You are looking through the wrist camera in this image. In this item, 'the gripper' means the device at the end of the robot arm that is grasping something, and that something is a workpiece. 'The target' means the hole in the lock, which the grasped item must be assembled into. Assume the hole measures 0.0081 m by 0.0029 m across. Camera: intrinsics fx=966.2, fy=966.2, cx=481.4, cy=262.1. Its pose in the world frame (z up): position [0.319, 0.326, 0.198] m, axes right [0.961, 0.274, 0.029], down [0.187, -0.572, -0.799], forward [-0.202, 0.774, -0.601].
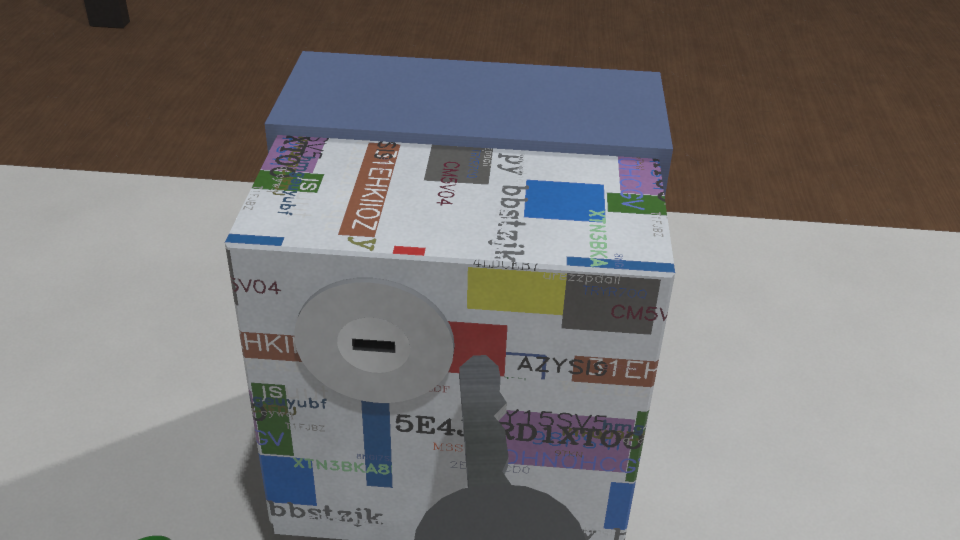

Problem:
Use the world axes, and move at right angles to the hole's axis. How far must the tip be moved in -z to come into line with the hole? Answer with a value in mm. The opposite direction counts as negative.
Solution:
1.2
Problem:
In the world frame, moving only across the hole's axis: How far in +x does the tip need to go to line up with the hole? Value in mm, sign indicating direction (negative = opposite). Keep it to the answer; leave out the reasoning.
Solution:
-19.6
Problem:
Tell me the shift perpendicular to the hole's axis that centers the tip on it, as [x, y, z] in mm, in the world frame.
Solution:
[-19.6, -4.0, -1.2]
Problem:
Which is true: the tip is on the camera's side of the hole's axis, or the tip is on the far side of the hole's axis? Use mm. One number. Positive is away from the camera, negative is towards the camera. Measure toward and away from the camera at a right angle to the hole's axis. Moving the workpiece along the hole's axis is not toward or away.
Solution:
-3.9
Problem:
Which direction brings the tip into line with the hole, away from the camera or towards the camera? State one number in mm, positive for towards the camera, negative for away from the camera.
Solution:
-3.9
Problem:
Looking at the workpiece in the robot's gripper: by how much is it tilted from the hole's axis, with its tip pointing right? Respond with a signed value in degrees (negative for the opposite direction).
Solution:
-8
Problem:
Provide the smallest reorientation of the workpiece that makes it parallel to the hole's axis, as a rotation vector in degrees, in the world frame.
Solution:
[0, 0, -8]
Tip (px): (479,360)
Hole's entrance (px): (373,345)
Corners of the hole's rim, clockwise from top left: (351,338), (395,341), (395,353), (352,349)
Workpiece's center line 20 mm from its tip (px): (488,443)
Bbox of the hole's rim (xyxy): [351, 338, 395, 353]
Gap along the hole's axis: 3.2 mm
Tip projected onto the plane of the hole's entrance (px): (480,348)
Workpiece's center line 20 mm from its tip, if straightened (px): (470,442)
